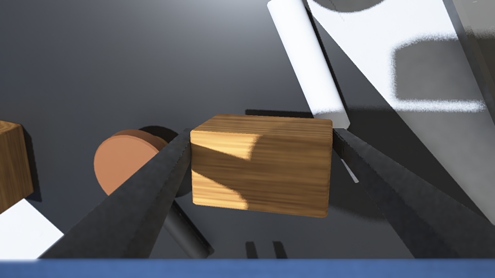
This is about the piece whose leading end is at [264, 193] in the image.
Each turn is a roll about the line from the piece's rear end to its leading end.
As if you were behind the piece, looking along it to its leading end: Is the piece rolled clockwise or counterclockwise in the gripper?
clockwise
